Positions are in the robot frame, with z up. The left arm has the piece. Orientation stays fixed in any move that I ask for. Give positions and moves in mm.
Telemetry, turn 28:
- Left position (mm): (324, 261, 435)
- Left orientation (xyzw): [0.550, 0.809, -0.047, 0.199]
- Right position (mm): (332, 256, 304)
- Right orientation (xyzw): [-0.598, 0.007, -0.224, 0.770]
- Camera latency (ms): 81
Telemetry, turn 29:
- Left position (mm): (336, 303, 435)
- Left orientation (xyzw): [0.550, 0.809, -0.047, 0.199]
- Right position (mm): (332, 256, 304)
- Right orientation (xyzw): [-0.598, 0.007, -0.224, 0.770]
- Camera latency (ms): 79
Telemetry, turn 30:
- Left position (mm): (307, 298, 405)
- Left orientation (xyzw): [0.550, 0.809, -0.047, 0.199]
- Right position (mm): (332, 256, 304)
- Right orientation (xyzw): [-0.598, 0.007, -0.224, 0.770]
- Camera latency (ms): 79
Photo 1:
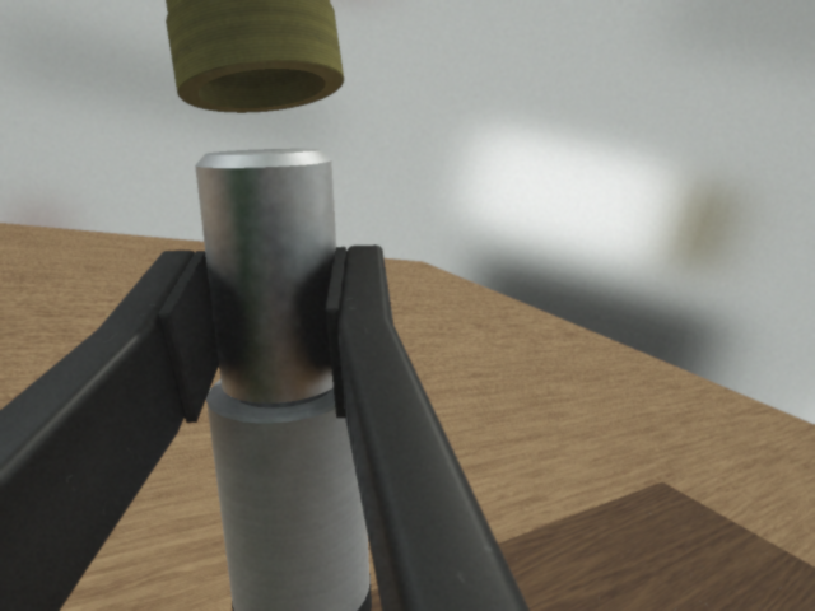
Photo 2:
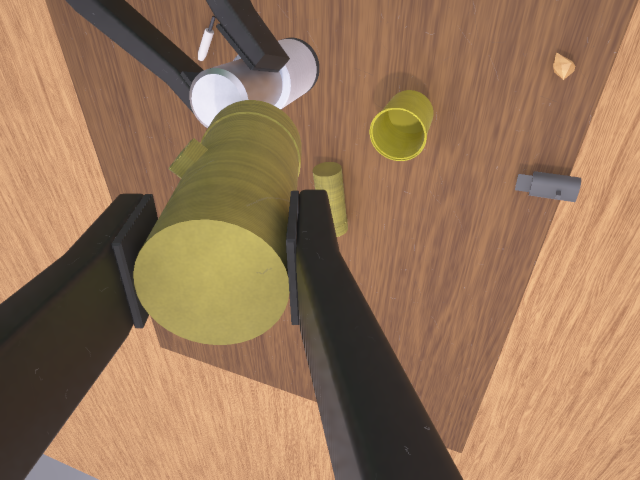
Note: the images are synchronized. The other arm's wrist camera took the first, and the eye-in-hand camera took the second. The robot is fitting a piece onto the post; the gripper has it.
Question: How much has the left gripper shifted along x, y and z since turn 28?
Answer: (-17, 37, -30)
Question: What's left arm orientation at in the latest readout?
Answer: [0.550, 0.809, -0.047, 0.199]
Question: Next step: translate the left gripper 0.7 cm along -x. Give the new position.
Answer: (300, 298, 405)
